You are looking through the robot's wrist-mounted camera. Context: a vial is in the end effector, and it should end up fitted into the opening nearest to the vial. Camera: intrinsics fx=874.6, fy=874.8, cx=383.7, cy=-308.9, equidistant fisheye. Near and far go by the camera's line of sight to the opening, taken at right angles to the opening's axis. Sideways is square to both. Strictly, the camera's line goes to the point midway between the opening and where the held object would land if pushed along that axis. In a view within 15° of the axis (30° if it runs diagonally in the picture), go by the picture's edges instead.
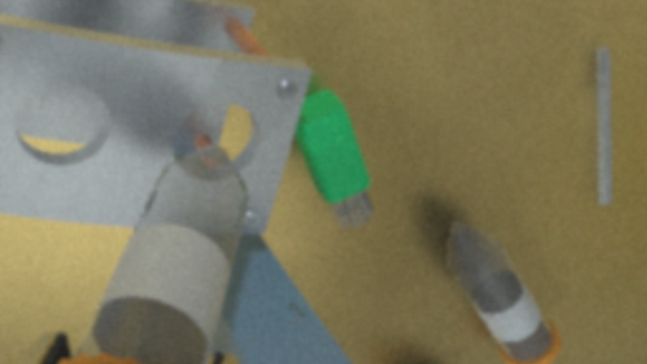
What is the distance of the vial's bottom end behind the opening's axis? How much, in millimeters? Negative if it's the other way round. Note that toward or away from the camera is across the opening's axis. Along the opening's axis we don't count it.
1.2
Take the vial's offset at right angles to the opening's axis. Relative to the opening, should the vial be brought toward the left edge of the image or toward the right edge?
It should be brought toward the right edge.
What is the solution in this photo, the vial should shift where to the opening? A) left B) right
B
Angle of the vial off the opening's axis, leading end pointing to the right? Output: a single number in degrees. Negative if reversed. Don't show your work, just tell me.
24
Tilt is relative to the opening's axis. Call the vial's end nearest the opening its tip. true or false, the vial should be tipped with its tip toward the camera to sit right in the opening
true
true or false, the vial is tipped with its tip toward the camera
false
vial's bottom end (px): (216, 154)
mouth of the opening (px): (216, 142)
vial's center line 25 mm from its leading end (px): (196, 209)
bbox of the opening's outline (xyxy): [172, 103, 260, 180]
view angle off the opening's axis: 35 degrees
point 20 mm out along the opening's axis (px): (244, 185)
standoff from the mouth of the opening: 2.3 mm
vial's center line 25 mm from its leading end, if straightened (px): (252, 209)
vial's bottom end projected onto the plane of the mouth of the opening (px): (213, 149)
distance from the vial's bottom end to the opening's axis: 2.0 mm
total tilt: 28 degrees
